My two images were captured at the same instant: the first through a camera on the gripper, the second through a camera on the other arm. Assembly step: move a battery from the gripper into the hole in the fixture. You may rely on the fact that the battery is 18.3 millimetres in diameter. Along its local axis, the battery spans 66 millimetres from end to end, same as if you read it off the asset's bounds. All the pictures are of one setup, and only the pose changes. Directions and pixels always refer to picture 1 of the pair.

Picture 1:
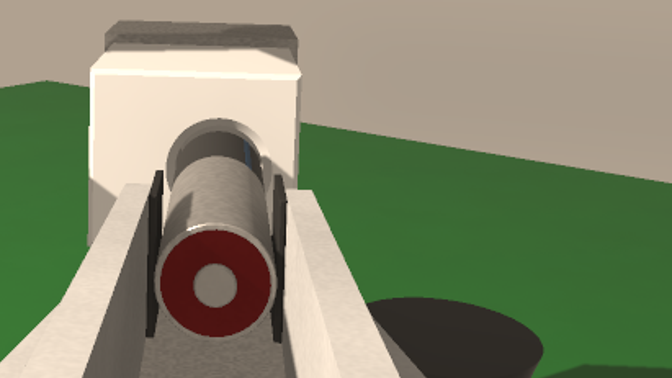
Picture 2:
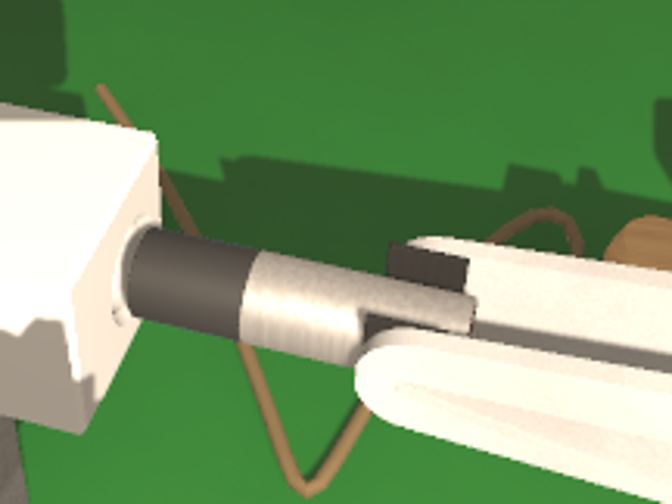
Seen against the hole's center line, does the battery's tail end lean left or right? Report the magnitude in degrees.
0 degrees
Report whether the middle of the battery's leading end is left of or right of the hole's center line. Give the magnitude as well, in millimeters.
0.0 mm
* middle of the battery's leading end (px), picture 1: (218, 172)
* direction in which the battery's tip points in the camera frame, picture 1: [0.04, -0.11, 0.99]

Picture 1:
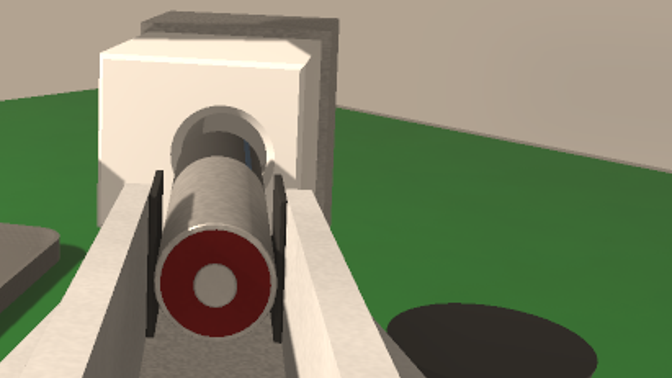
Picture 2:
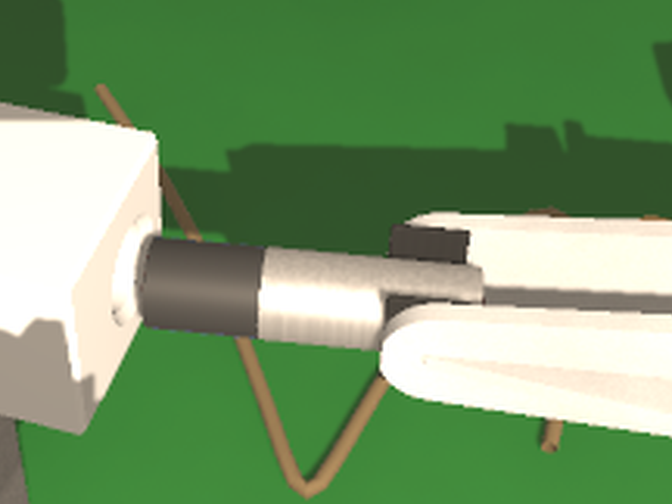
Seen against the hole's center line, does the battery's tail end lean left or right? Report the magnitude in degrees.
right, 10 degrees
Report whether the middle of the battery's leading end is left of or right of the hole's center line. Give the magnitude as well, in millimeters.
left, 0.1 mm
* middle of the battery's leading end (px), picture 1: (218, 172)
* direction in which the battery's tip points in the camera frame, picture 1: [0.04, -0.11, 0.99]

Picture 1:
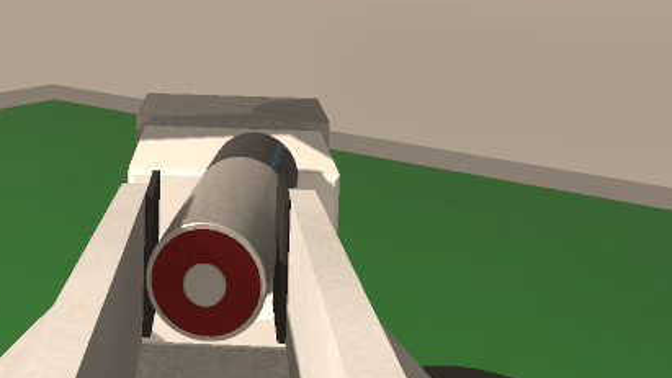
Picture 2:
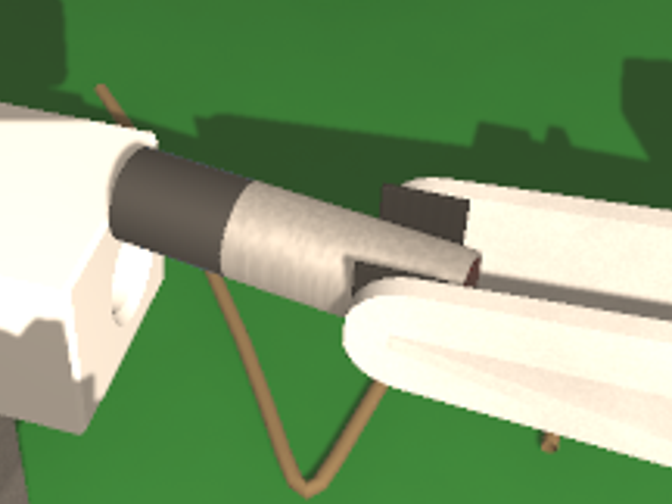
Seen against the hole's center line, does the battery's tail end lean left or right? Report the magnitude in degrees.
left, 8 degrees
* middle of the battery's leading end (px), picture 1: (255, 174)
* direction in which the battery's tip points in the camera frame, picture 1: [0.18, -0.11, 0.98]
